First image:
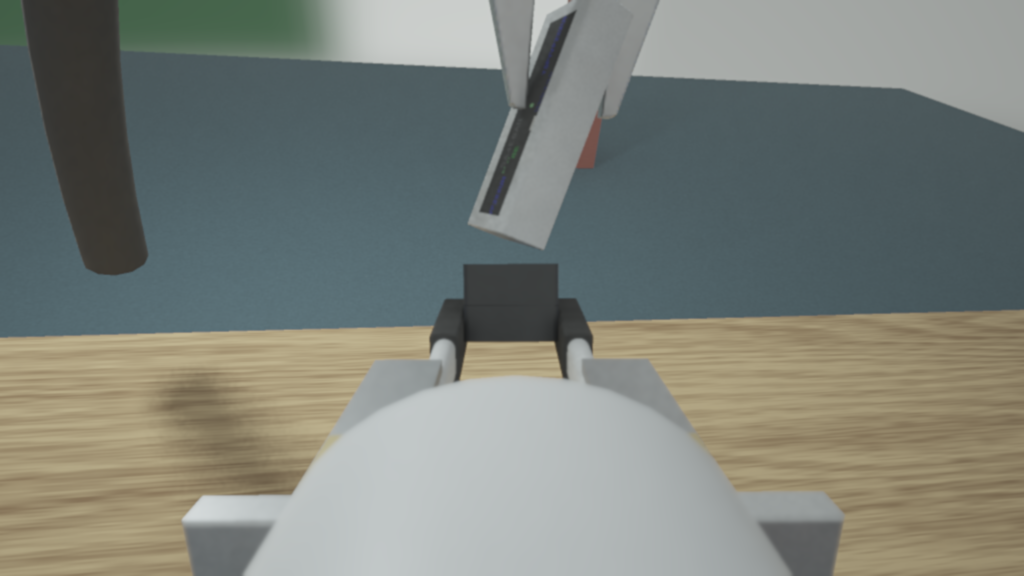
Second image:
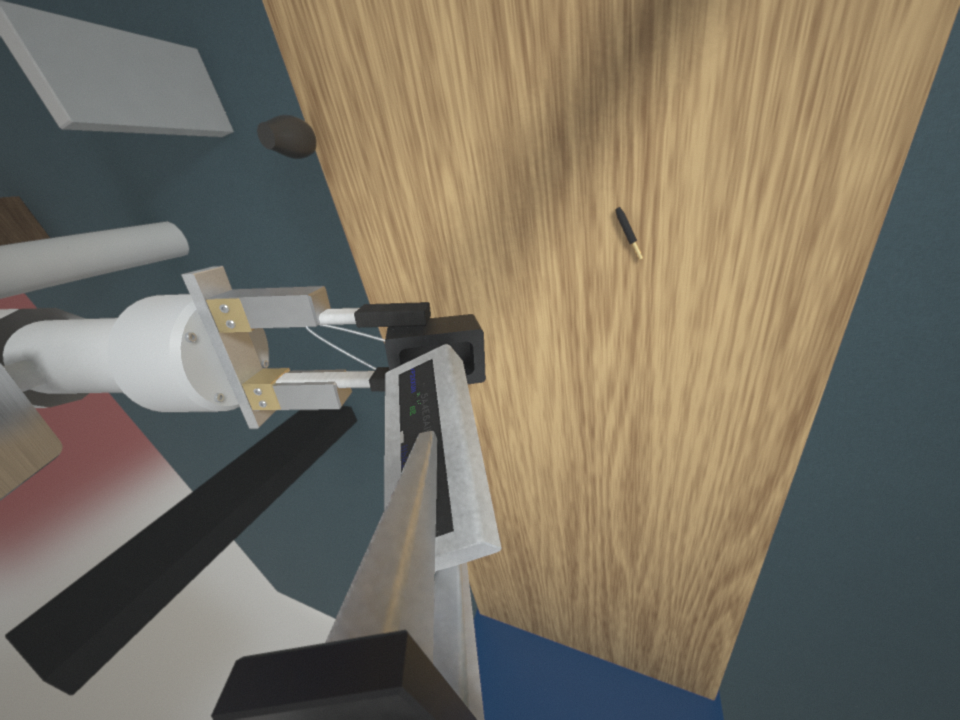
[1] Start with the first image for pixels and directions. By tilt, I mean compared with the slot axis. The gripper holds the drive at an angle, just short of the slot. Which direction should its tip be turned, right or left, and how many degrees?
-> Right, 21 degrees
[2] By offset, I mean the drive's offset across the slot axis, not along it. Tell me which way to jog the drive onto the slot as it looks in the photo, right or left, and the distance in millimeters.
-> Right, 2 millimeters
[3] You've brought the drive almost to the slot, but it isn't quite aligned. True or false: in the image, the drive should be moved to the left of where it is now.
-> False
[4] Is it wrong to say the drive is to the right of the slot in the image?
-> Yes
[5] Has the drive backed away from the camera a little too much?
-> No
